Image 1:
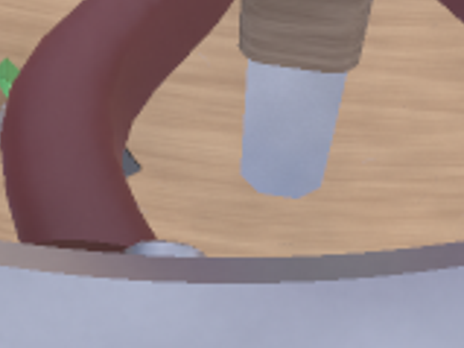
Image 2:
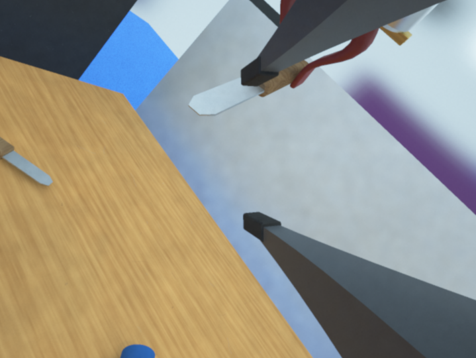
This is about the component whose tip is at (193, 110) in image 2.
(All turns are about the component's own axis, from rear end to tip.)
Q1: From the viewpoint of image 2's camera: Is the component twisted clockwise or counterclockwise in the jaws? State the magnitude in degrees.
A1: Counterclockwise, 12°

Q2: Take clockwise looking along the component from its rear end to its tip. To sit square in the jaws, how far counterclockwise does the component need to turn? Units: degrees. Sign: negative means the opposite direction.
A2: 12
